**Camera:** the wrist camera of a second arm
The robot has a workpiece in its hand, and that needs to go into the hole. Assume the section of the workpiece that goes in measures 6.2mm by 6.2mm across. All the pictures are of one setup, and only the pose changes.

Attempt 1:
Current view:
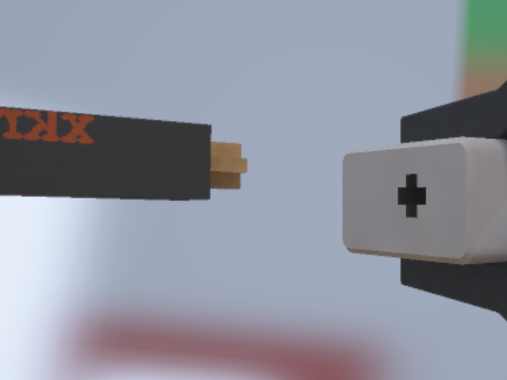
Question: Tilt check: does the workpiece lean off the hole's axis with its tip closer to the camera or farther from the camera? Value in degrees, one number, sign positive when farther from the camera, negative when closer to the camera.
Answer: -2
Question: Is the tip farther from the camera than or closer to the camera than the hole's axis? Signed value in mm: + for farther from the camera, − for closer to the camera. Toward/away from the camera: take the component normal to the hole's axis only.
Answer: 0
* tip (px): [238, 166]
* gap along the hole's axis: 31 mm

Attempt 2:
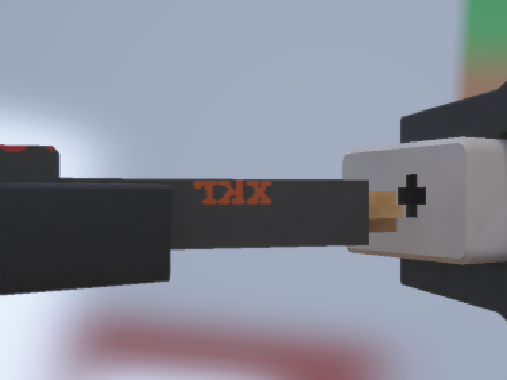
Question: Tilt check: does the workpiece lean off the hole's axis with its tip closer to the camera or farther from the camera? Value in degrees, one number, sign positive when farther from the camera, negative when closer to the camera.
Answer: -16
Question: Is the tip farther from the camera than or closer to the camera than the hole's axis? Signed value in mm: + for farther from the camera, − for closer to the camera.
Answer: -3
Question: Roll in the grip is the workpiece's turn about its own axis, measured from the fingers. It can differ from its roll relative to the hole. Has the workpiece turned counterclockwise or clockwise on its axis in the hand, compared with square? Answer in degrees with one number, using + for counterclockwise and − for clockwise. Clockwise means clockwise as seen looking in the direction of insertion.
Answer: 3
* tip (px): [394, 211]
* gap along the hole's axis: 5 mm

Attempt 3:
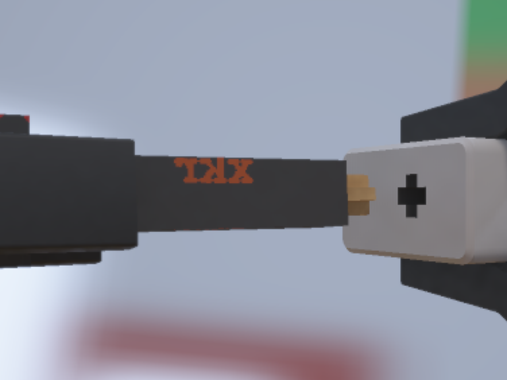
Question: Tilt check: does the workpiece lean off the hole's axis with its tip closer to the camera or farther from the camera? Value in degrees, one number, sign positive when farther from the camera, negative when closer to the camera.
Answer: -6
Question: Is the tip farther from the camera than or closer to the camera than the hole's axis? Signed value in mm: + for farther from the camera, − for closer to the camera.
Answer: 0
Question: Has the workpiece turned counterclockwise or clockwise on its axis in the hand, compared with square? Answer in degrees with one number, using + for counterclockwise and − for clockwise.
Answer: -5
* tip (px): [366, 195]
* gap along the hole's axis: 9 mm
